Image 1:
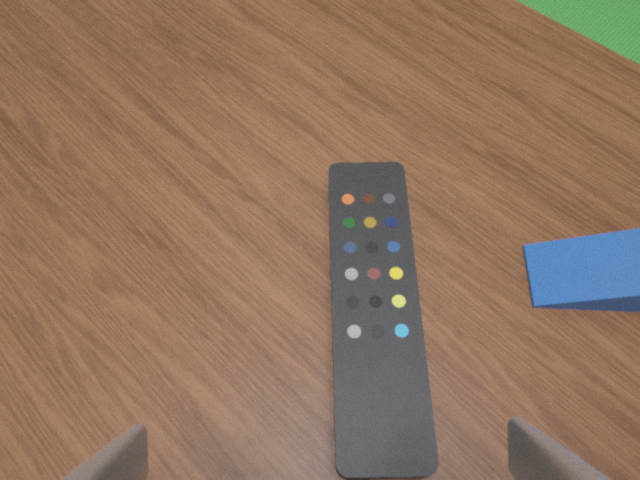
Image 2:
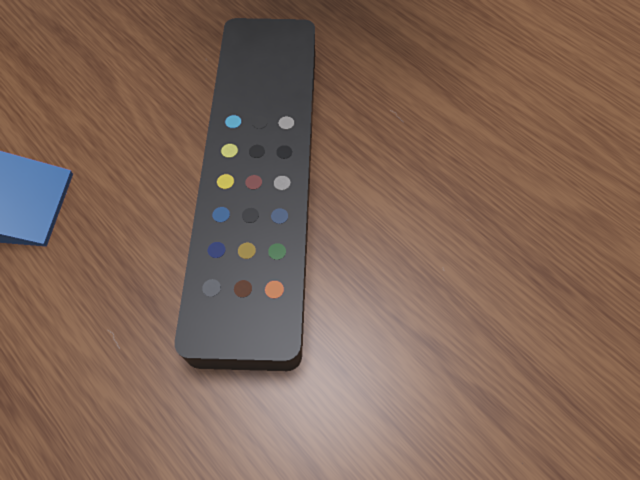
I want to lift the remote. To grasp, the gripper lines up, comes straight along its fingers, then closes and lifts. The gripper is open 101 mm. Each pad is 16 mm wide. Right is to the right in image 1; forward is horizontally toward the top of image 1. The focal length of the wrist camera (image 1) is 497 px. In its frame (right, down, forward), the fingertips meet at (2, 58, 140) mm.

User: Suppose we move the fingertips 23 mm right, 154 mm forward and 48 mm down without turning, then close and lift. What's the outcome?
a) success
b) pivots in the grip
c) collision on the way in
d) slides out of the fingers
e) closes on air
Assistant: e

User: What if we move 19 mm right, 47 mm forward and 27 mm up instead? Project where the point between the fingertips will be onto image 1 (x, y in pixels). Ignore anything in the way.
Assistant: (394, 254)

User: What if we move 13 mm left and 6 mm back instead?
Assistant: (281, 470)

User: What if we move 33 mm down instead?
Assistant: (327, 458)

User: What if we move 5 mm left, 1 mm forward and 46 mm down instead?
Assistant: (313, 458)

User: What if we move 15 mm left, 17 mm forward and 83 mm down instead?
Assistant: (294, 427)

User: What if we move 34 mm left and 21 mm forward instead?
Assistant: (213, 371)
